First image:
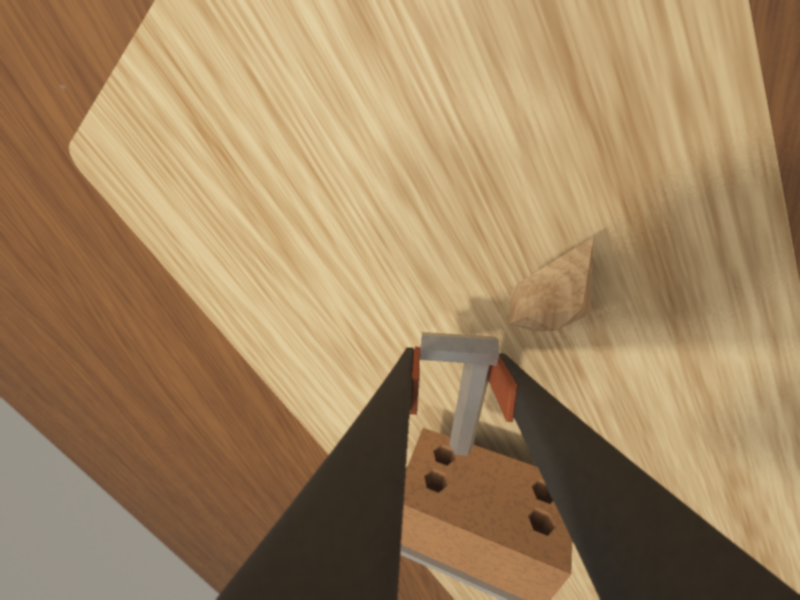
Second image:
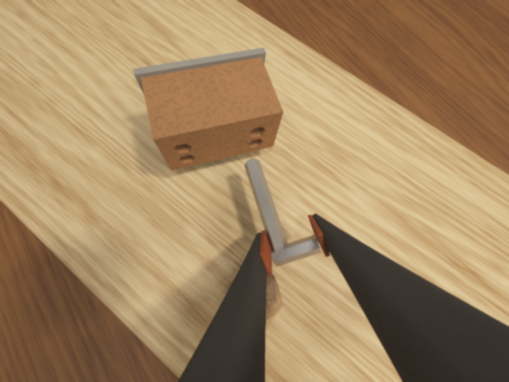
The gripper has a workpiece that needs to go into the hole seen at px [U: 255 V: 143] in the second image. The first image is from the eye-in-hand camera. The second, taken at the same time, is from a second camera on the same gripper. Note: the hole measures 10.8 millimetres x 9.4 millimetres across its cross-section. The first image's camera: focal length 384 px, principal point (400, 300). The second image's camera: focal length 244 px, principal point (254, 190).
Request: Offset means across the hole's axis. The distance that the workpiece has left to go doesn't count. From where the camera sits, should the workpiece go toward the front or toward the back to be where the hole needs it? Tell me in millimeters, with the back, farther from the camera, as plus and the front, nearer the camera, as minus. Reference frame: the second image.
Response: +3 mm

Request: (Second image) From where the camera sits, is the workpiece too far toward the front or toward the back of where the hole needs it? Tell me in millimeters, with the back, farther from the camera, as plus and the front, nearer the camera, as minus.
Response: -3 mm

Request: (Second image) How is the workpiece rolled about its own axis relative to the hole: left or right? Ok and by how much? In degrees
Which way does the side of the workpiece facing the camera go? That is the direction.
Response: left, 17°

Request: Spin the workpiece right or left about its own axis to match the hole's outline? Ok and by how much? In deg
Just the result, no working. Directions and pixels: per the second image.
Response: right, 17°
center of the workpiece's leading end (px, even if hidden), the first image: (460, 446)
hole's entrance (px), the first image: (444, 454)
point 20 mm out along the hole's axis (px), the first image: (448, 428)
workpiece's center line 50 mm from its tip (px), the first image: (477, 365)
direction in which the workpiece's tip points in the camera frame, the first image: [-0.02, 0.79, 0.61]
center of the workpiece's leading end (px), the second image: (251, 162)
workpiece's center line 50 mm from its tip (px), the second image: (277, 241)
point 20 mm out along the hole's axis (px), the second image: (265, 171)
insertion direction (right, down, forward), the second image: [-0.29, -0.91, 0.30]
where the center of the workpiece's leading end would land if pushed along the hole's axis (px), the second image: (245, 144)
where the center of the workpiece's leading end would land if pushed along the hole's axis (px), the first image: (457, 462)

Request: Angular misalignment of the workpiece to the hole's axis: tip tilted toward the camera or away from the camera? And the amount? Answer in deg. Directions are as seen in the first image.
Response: 0°

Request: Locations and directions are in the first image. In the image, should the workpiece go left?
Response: Yes
